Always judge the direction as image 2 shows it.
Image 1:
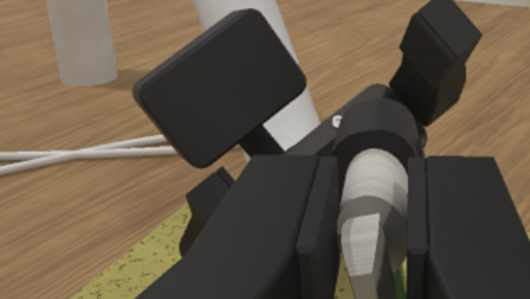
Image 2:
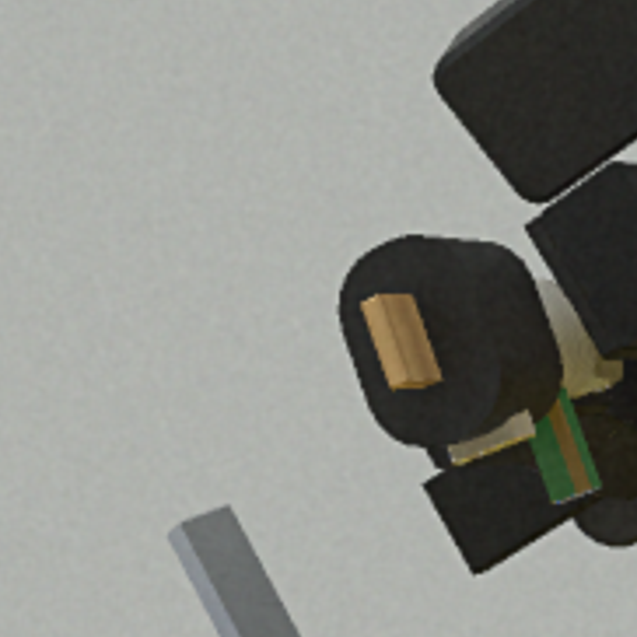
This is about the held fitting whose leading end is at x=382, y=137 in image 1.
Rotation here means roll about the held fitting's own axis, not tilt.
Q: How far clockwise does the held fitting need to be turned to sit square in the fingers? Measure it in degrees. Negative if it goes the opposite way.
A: -11
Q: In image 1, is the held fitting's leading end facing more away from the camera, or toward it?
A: away
